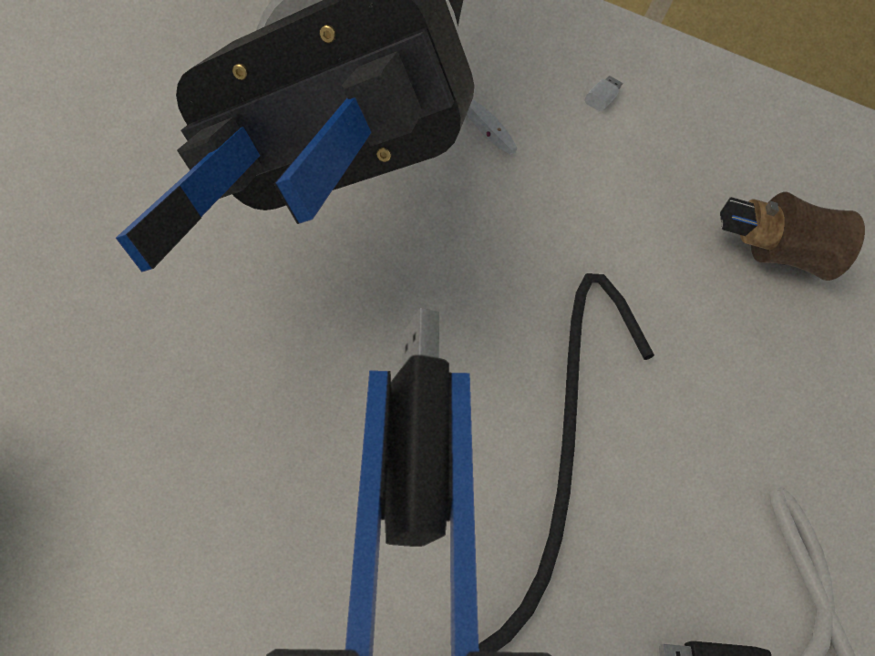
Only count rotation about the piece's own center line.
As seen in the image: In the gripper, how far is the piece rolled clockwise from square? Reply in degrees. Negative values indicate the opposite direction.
18.7
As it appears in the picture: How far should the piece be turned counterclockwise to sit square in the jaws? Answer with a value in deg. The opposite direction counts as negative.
18.7
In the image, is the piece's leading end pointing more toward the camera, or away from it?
Away
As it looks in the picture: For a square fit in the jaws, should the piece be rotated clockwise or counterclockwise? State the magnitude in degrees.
18.7° counterclockwise
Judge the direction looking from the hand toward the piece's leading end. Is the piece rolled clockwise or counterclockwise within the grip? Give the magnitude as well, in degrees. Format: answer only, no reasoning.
18.7° clockwise
